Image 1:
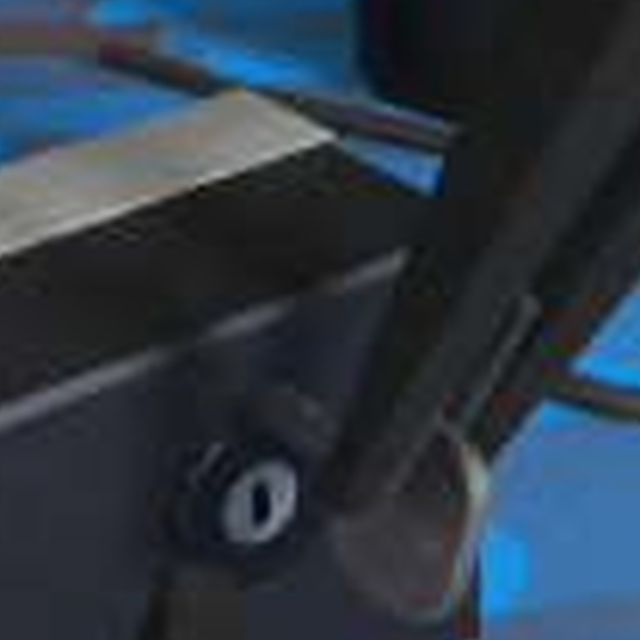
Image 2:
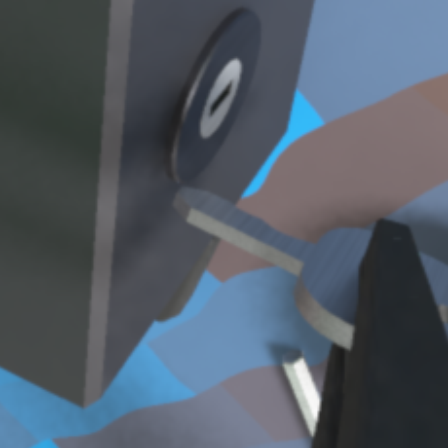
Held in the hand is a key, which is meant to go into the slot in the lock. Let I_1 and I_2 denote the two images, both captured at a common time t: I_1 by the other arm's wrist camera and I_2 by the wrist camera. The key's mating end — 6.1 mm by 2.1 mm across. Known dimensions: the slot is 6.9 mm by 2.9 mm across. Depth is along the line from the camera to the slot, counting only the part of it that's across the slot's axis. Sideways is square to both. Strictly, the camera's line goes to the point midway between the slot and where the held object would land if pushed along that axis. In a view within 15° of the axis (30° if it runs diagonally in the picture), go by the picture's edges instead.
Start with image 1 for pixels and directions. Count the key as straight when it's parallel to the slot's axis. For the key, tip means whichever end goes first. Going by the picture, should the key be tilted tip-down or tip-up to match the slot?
tip-down
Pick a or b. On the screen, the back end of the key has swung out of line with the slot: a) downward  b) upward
a
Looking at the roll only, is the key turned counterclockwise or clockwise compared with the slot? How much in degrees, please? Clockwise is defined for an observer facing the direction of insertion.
Hard to tell from this view: probably between 46° clockwise and 14° clockwise. A closer look or another angle would help.
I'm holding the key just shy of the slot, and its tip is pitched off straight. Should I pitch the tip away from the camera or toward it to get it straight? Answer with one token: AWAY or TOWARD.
TOWARD
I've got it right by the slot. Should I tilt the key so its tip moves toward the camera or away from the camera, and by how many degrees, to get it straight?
Tip toward the camera, 2°
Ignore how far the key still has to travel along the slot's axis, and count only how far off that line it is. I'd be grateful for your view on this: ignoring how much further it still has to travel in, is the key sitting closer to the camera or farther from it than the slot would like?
closer
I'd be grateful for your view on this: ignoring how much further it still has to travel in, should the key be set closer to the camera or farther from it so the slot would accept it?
farther
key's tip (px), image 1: (264, 396)
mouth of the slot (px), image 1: (260, 503)
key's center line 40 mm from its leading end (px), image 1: (452, 544)
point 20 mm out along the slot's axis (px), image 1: (353, 570)
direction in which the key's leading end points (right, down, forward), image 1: [-0.49, -0.38, 0.79]
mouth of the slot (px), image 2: (220, 98)
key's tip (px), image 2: (177, 195)
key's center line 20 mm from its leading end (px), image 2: (315, 262)
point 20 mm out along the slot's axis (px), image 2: (348, 152)
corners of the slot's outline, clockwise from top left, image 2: (232, 77), (230, 92), (208, 119), (210, 104)
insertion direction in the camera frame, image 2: [-0.91, -0.37, 0.18]
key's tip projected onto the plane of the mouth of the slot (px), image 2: (154, 185)
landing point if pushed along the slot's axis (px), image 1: (248, 386)
